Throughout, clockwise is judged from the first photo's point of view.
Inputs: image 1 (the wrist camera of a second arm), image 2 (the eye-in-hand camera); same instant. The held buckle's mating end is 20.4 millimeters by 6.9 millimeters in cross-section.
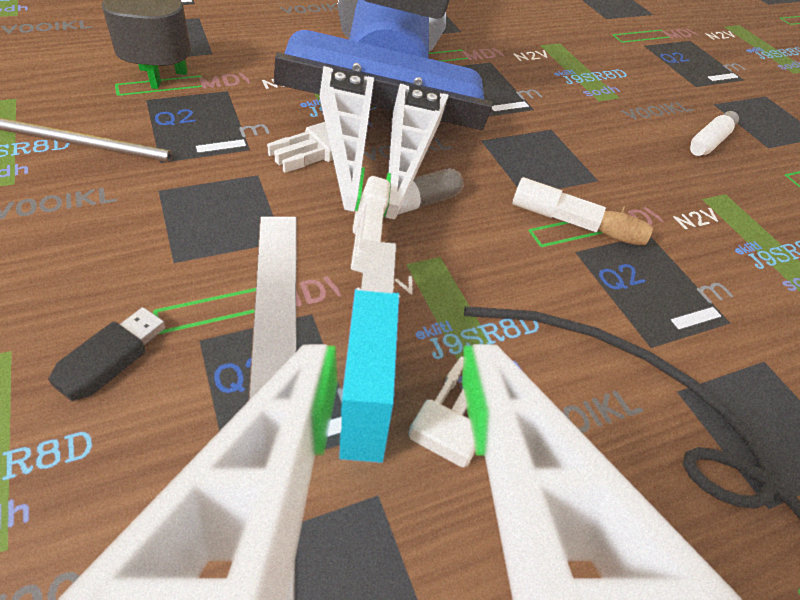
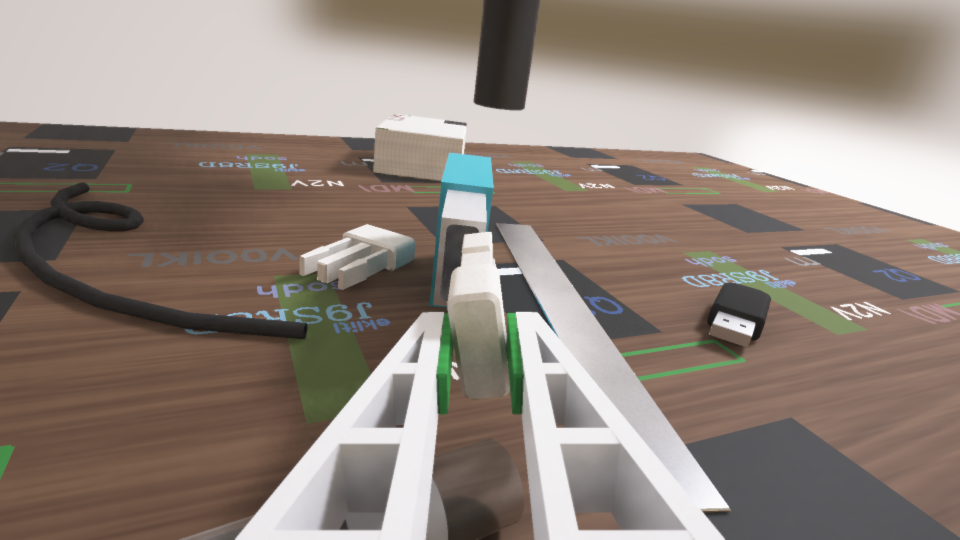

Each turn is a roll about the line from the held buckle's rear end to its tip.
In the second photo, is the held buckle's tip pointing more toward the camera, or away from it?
Away

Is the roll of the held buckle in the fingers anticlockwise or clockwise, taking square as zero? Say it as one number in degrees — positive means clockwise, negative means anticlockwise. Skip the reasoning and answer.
7
